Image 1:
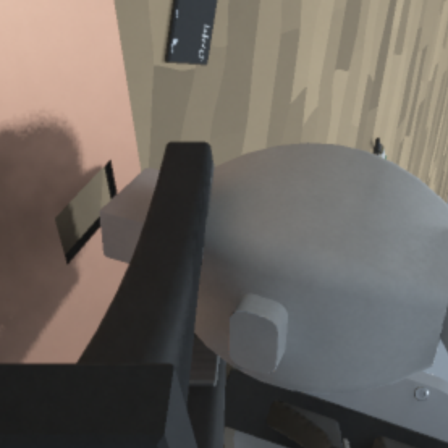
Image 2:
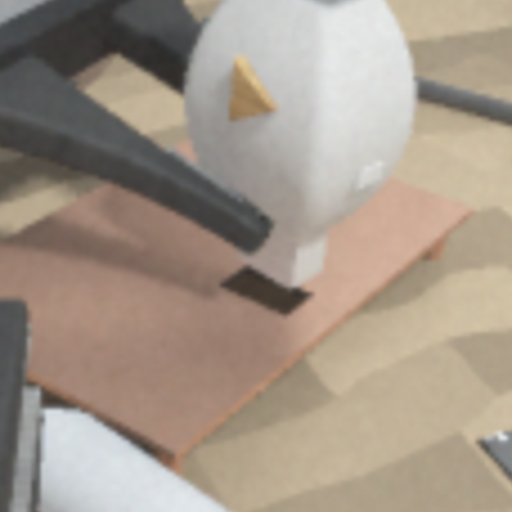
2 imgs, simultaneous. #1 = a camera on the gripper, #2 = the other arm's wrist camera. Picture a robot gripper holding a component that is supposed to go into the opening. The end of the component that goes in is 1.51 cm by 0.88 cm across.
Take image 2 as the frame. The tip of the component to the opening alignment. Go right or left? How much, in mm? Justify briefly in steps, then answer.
Tip at [277, 265], opening at [266, 290]
Gap along the axis ≈ 5.9 mm
Pushed straight in, it lands at [274, 291]
Its miss has a component of 8.8 px right
Scale that way ≈ 5.04 px/mm
Offset = 8.8 / 5.04 = 1.7 mm
So: Left, 1.7 mm
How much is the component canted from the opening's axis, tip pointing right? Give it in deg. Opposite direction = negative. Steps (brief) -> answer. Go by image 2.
Tip at [277, 265]
50 mm back along its center line: [308, 15]
If it were straight, that would be at [306, 13]
The difference has a component of 2.4 px right
At about 5.99 px/mm, that's 2.4 / 5.99 = 0.4 mm
Its back end leans asin(0.4 / 50) = 0° that way
So: 0
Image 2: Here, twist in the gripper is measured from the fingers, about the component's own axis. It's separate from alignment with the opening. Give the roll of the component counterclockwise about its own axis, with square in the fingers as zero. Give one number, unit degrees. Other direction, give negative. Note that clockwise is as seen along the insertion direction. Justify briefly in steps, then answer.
Across its tip, its midline runs from [251, 250] to [305, 281]
Square in the fingers, that would run from [245, 254] to [310, 277]
So it's rolled about 15° clockwise
So: -15
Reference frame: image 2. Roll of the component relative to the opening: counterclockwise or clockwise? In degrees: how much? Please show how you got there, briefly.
Across its tip, its midline runs from [251, 250] to [305, 281]
Matched to the opening, that would run from [247, 252] to [308, 279]
So it's rolled about 8° clockwise
So: Clockwise, 8 degrees
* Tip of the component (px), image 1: [124, 210]
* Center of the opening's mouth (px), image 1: [89, 211]
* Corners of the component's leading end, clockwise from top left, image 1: [99, 210], [144, 168], [146, 209], [103, 253]
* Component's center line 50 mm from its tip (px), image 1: [417, 288]
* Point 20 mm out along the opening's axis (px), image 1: [197, 240]
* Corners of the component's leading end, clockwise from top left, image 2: [236, 257], [265, 243], [319, 273], [290, 289]
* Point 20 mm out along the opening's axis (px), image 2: [275, 201]
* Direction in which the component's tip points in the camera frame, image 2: [-0.05, 0.77, 0.63]
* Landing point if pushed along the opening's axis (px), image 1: [93, 201]
